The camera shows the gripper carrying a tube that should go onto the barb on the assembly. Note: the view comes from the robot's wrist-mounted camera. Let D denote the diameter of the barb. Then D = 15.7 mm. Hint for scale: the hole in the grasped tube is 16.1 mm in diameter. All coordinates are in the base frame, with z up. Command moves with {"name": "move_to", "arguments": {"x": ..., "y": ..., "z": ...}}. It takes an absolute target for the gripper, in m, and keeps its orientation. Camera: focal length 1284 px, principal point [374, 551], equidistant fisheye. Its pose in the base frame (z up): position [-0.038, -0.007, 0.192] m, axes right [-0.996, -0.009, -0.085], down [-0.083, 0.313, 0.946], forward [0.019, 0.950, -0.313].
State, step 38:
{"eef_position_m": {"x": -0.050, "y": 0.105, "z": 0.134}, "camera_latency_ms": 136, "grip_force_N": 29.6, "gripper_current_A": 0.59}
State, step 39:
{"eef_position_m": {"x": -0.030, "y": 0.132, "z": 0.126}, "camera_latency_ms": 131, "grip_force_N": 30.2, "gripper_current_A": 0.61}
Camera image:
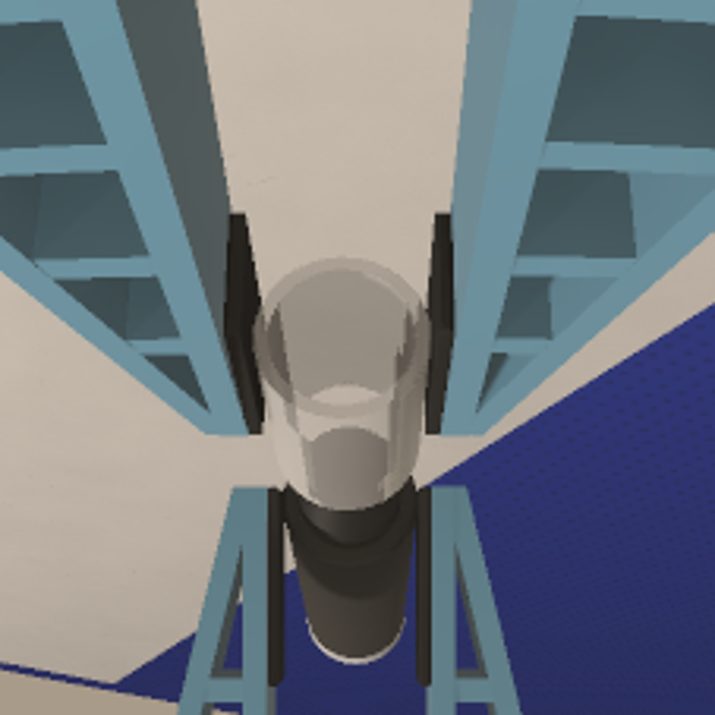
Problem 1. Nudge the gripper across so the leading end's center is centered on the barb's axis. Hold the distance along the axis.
{"name": "move_to", "arguments": {"x": -0.030, "y": 0.132, "z": 0.126}}
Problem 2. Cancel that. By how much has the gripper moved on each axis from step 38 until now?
{"x": 0.020, "y": 0.027, "z": -0.008}
